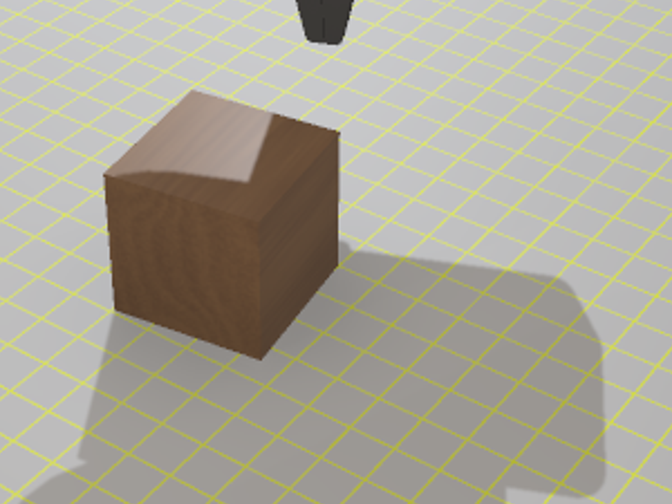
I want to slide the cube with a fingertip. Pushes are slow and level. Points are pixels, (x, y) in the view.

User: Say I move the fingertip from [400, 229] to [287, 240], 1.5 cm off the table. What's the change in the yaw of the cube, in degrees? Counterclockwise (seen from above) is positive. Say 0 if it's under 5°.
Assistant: 14
